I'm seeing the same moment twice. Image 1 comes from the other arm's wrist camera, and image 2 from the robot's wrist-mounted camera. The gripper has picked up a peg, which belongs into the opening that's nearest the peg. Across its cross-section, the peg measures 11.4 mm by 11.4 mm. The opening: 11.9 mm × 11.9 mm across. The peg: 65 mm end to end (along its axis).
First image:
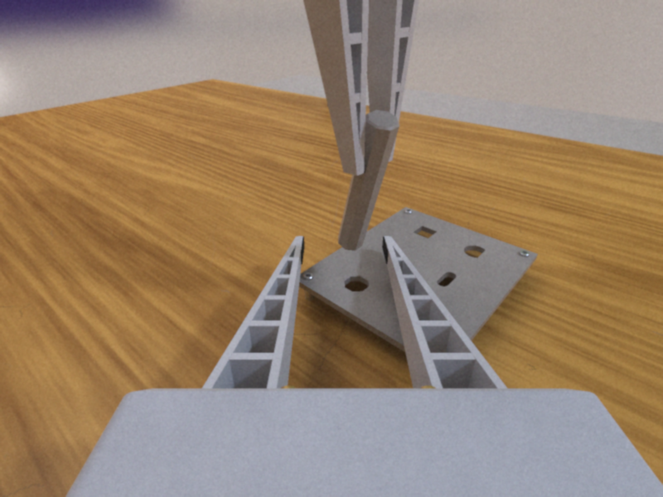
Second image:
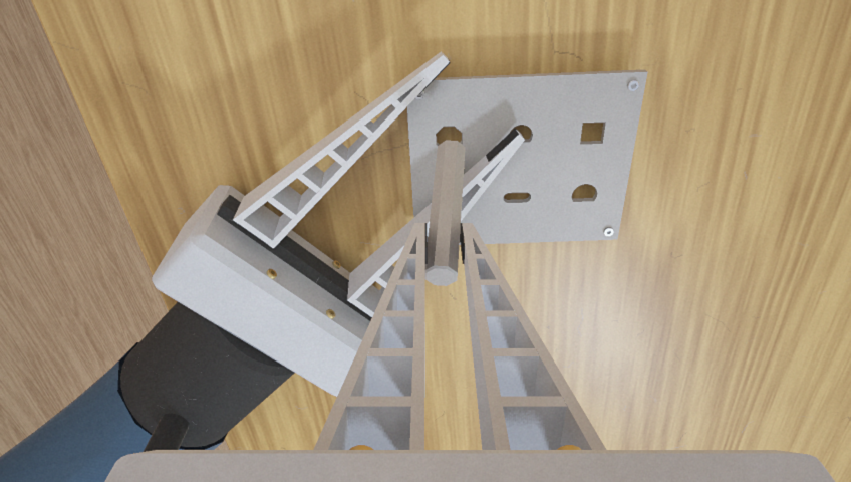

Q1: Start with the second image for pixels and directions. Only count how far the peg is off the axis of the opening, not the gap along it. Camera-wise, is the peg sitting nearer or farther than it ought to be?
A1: nearer

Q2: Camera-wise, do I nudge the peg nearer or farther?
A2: farther

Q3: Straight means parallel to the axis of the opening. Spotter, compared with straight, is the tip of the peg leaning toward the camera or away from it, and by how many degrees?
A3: Toward the camera, 17°

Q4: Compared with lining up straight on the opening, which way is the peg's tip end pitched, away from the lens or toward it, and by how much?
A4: Toward the lens, 17°

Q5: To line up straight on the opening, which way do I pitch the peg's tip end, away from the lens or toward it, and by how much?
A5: Away from the lens, 17°

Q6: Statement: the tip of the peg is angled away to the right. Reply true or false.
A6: true

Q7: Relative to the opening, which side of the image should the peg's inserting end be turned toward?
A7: Left
